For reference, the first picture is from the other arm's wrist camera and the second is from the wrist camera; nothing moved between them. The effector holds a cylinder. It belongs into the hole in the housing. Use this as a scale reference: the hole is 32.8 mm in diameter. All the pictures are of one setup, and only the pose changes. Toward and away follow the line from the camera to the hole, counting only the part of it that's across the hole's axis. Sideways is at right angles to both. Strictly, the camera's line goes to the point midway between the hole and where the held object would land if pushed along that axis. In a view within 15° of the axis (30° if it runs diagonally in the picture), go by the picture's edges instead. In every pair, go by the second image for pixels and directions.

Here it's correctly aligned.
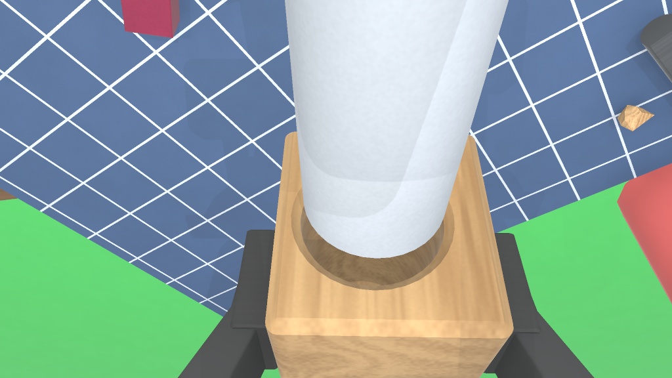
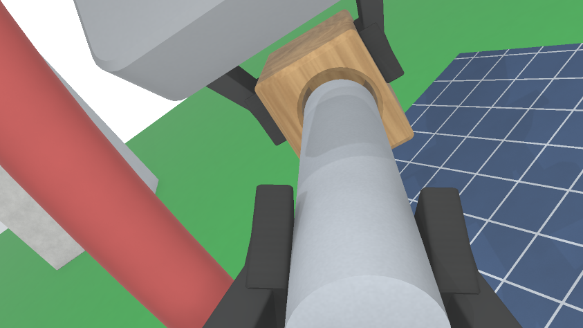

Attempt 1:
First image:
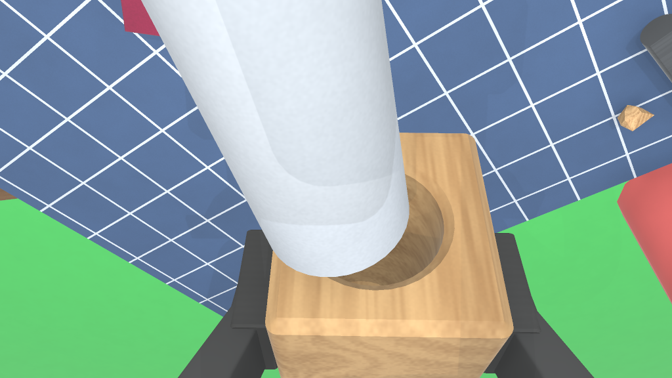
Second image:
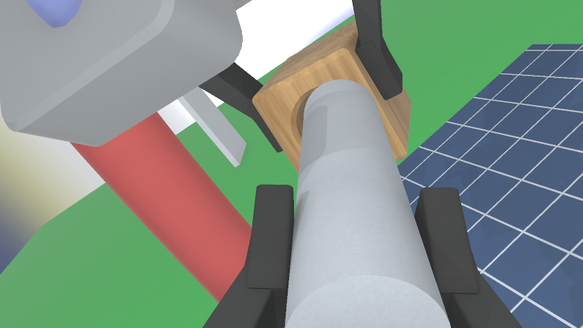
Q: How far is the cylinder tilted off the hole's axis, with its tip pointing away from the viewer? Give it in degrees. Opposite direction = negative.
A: +7
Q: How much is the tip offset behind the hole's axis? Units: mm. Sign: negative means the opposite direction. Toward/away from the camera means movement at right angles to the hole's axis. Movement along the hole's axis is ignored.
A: -9.0
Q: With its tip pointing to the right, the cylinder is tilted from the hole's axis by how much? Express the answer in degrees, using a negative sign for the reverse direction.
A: -9
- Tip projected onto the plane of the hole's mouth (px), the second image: [343, 109]
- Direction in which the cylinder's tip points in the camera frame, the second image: [0.04, -0.36, 0.93]
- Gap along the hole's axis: 7.0 mm

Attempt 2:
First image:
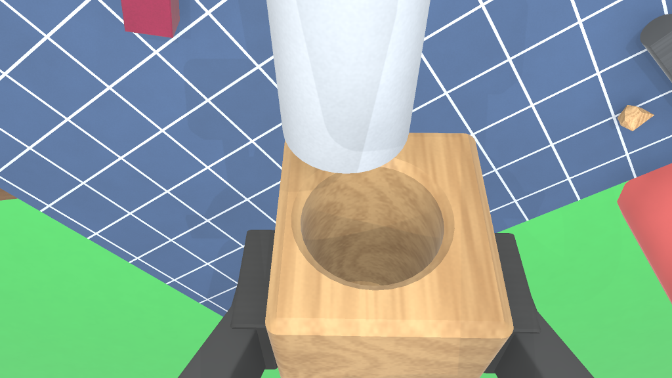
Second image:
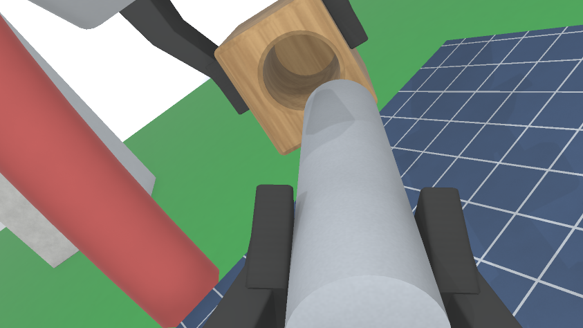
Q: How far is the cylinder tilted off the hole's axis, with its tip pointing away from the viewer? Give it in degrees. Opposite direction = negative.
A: 0
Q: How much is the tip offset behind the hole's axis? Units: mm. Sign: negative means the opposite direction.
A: +15.5
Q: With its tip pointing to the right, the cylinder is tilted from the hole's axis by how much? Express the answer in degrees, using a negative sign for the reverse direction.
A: 0
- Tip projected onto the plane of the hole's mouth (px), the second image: [340, 109]
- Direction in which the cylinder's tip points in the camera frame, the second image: [0.04, -0.36, 0.93]
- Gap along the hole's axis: 7.2 mm

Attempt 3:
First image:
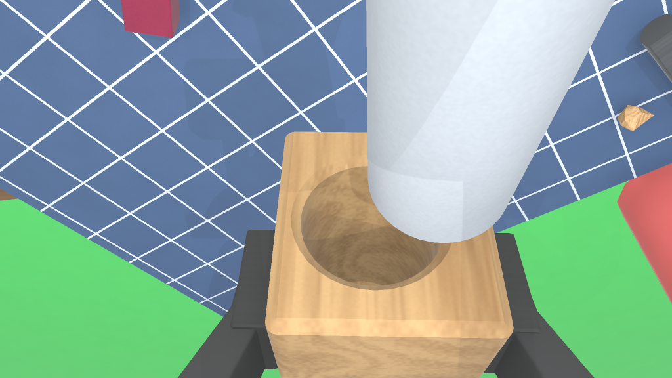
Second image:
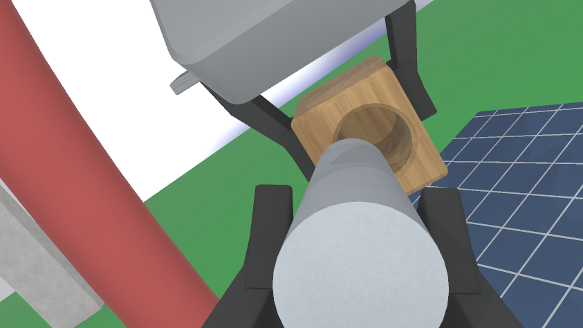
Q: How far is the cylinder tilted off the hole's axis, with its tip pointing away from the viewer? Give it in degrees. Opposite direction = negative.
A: +9
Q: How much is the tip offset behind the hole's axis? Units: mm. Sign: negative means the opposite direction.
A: +7.9
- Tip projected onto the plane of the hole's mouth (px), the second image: [351, 167]
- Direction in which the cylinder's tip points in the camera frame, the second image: [0.09, -0.08, 0.99]
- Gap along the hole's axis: 9.3 mm

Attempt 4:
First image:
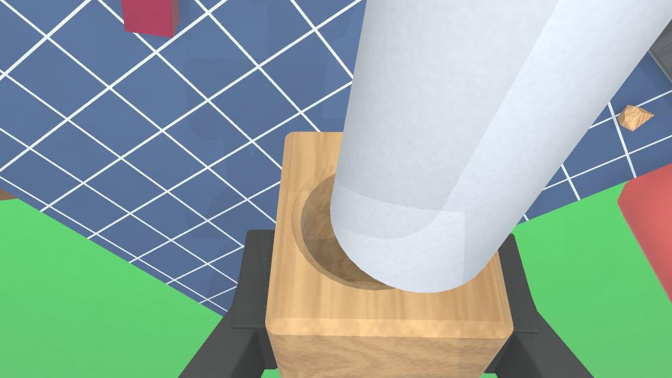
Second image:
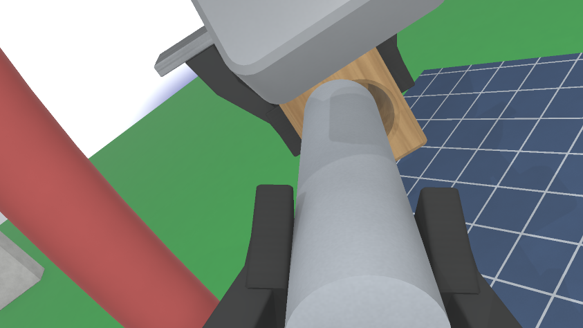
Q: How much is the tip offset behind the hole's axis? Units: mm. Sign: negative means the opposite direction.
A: -12.3
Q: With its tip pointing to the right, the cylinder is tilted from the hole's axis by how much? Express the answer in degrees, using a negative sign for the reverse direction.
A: +7
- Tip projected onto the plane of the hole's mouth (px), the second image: [334, 103]
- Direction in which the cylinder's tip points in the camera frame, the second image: [0.04, -0.36, 0.93]
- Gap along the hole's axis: 18.5 mm

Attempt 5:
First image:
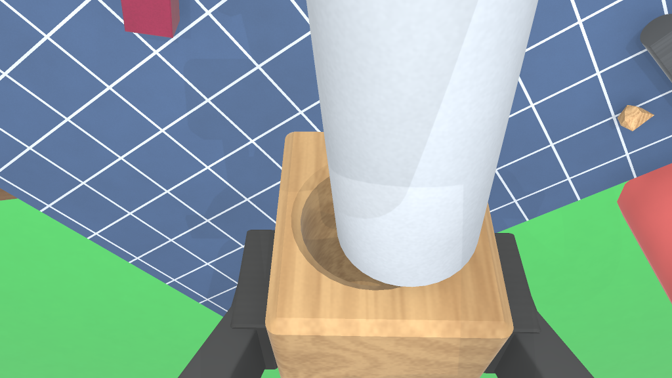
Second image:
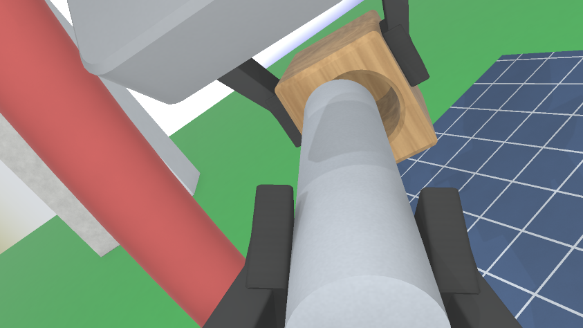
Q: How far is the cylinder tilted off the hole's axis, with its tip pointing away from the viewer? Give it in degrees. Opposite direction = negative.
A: +1
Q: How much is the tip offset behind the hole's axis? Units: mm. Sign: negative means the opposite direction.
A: +0.8
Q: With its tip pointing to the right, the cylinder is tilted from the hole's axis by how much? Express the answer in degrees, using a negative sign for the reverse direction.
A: -5
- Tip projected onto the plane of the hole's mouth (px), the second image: [341, 112]
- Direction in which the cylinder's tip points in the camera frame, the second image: [0.04, -0.36, 0.93]
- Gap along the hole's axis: 2.8 mm
